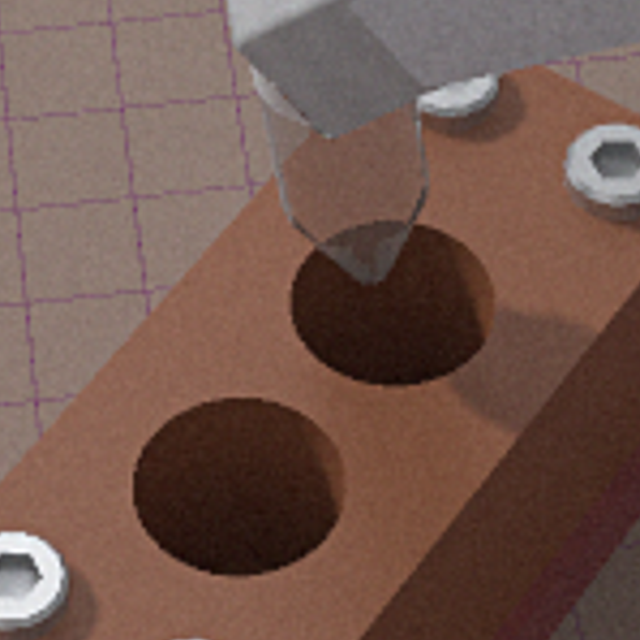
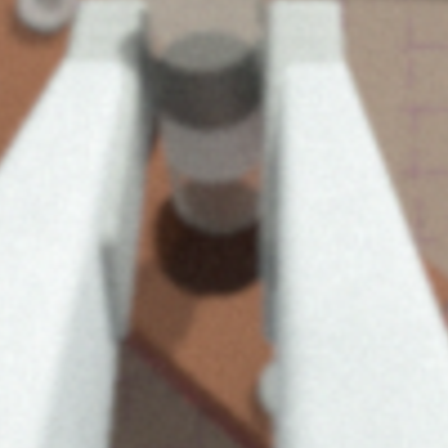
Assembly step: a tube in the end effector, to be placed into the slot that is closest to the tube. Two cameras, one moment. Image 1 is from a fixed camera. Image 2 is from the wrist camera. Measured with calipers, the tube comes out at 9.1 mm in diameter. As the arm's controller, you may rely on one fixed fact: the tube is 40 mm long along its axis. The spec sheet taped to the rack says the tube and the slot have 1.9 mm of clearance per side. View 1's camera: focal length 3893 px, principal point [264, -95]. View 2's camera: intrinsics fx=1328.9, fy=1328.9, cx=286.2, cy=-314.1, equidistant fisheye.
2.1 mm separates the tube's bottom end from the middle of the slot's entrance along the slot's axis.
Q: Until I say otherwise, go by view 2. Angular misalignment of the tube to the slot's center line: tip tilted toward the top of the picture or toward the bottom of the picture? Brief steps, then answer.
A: Tip at [225, 219]
30 mm back along its center line: [208, 79]
If it were straight, that would be at [209, 124]
The difference has a component of 45.4 px toward the top of the picture
At about 11.9 px/mm, that's 45.4 / 11.9 = 3.8 mm
Its rear end leans asin(3.8 / 30) = 7° that way, so its tip points toward the bottom of the picture
Answer: down

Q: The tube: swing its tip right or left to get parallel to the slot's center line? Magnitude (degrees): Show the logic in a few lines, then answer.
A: Tip at [225, 219]
30 mm back along its center line: [208, 79]
If it were straight, that would be at [209, 124]
The difference has a component of 1.5 px left
At about 12.81 px/mm, that's 1.5 / 12.81 = 0.1 mm
Its rear end leans asin(0.1 / 30) = 0° that way
Answer: 0°

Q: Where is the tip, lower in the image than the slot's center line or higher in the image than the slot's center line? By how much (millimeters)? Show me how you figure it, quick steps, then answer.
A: Tip at [225, 219], slot at [214, 236]
Gap along the axis ≈ 2.1 mm
Pushed straight in, it lands at [226, 225]
Its miss has a component of 11.9 px toward the top of the picture
Scale that way ≈ 9.54 px/mm
Offset = 11.9 / 9.54 = 1.2 mm
Answer: 1.2 mm higher
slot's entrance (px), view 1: [392, 302]
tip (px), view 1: [370, 268]
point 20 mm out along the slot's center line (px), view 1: [396, 91]
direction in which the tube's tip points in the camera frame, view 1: [0.14, 0.66, 0.73]
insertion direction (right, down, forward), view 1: [0.01, 0.69, 0.73]
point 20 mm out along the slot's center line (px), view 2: [203, 182]
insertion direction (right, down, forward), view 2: [0.00, 0.61, 0.79]
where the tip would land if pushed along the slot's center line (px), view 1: [370, 289]

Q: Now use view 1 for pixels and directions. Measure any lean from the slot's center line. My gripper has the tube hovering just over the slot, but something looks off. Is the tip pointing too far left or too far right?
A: Too far right.

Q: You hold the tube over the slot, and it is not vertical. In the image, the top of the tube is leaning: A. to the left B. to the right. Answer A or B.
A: A

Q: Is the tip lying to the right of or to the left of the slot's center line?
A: left

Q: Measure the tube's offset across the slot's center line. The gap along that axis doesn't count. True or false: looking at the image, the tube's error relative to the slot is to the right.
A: False
